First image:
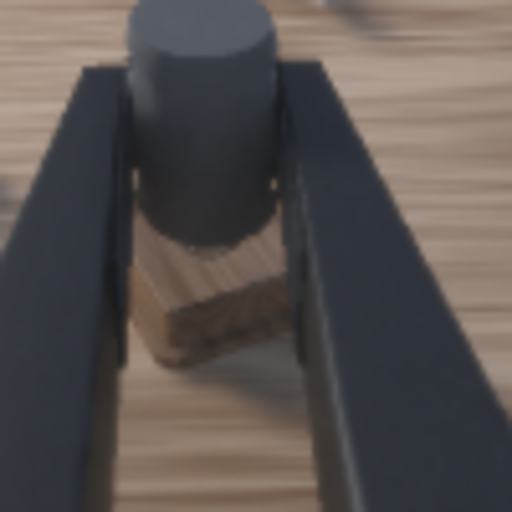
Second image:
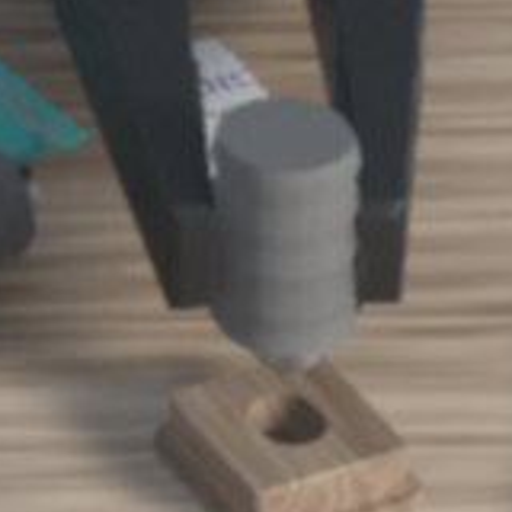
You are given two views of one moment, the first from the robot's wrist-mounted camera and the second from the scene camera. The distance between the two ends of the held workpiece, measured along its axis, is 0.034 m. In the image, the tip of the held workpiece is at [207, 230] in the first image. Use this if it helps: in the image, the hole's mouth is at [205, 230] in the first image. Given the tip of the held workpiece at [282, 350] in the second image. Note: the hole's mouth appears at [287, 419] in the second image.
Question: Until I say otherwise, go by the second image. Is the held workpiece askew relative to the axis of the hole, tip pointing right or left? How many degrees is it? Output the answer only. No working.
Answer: 0 deg
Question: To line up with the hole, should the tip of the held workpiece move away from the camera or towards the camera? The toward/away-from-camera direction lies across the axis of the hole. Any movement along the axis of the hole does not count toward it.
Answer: Towards
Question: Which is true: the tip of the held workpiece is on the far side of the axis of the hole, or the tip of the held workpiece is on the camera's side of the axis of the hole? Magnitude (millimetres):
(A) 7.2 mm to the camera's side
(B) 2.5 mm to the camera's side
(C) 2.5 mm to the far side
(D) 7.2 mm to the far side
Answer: D
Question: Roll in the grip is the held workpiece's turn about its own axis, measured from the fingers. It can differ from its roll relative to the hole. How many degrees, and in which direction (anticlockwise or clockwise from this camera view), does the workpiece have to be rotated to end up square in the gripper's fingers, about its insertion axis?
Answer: 24°, clockwise
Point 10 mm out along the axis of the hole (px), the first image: [203, 174]
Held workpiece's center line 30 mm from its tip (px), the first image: [201, 42]
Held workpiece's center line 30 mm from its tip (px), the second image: [285, 157]
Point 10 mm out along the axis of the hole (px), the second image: [288, 356]
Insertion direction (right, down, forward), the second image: [-0.04, 0.83, 0.55]
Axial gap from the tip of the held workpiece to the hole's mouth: 6.1 mm
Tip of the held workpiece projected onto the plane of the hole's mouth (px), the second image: [281, 388]
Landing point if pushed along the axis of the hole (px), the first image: [208, 264]
